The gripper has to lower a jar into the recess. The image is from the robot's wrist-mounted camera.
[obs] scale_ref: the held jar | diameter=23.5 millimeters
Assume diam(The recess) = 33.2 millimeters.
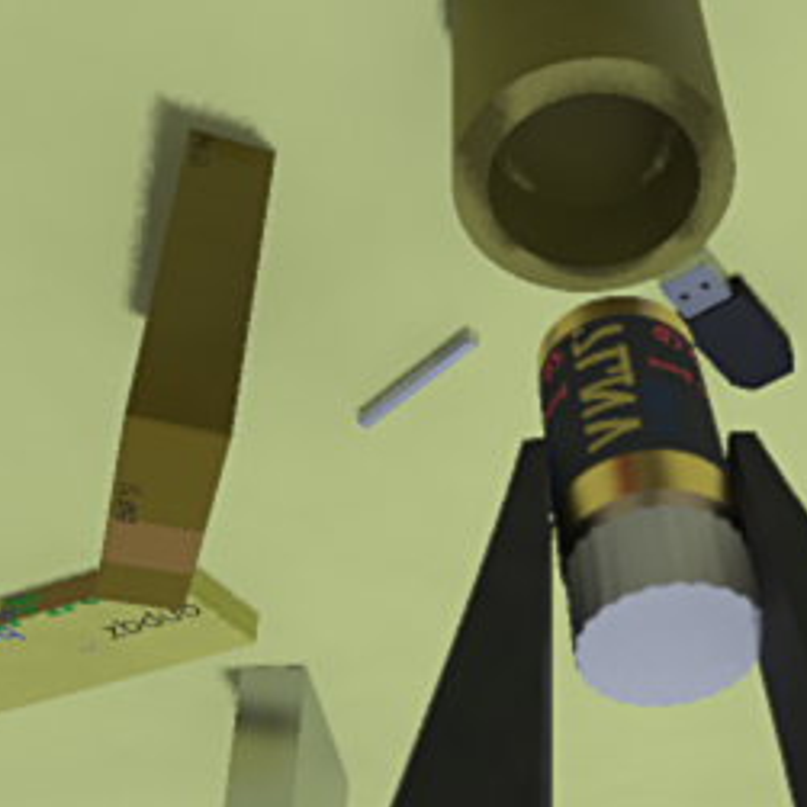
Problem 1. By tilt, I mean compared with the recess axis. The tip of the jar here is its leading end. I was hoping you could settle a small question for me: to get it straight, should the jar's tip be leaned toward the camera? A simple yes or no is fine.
Yes
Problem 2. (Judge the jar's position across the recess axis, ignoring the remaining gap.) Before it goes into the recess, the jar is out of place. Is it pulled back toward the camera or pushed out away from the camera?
Pushed out
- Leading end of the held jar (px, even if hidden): (614, 354)
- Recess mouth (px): (594, 187)
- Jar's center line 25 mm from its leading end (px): (635, 466)
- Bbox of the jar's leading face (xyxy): [549, 299, 678, 405]
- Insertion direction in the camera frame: [-0.07, -0.80, 0.59]
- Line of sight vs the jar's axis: 37°
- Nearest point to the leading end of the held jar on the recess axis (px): (607, 304)
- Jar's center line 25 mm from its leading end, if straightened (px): (629, 488)
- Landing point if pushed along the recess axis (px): (601, 238)
